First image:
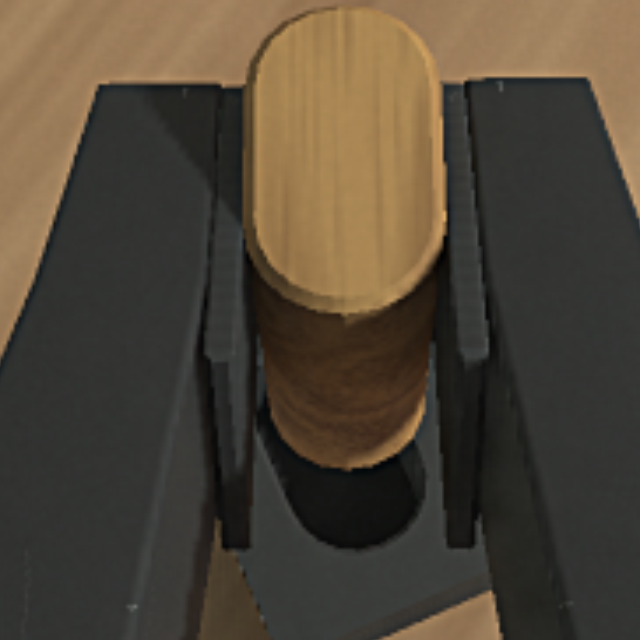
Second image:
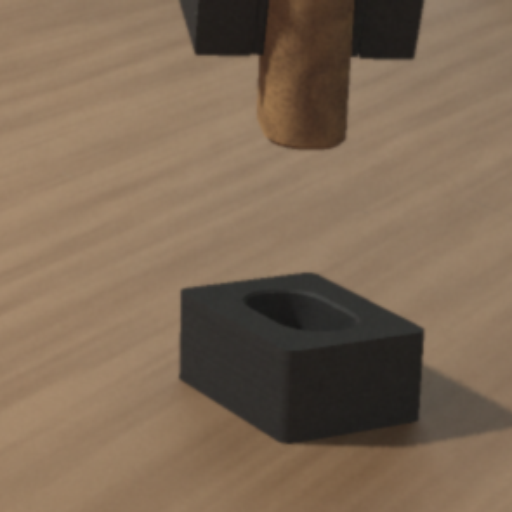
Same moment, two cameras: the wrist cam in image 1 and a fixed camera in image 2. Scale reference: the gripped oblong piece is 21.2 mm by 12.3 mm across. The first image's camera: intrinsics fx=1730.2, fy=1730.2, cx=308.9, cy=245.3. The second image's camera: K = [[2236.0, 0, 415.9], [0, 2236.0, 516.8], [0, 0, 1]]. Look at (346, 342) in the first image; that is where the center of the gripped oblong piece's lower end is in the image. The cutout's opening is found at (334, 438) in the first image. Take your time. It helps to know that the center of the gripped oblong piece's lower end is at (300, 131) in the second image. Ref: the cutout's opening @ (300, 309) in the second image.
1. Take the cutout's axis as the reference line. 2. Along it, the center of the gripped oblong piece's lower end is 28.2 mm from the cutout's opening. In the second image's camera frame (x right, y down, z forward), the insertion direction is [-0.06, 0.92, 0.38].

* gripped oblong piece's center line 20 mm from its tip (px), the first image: (344, 242)
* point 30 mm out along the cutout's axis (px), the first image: (330, 343)
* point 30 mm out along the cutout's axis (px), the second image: (308, 119)
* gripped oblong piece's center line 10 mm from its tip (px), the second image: (303, 66)
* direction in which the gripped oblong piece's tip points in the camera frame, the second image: [-0.07, 0.90, 0.43]
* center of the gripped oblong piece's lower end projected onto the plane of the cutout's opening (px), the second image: (293, 310)
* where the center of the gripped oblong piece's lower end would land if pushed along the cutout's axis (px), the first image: (347, 431)
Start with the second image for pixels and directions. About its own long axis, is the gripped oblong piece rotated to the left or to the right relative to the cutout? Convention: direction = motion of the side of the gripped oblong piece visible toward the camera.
left
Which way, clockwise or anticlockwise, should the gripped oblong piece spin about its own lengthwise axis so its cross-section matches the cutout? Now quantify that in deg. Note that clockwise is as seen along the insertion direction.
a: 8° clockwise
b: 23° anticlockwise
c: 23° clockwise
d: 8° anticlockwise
b
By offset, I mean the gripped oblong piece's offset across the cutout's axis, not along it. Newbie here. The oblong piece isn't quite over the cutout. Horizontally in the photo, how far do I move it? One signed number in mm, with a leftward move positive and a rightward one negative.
-1.1 mm
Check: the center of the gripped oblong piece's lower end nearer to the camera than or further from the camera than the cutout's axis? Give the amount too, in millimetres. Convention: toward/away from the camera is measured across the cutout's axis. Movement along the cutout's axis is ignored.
0.8 mm nearer
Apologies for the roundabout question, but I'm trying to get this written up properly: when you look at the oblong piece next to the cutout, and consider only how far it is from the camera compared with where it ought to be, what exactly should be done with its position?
Move it farther from the camera
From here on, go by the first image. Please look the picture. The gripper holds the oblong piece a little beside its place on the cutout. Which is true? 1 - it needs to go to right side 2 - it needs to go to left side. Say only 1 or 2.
2
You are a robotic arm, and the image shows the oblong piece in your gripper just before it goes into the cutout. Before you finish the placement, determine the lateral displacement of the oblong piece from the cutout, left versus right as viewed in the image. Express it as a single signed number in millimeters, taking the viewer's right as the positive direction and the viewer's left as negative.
+1.3 mm
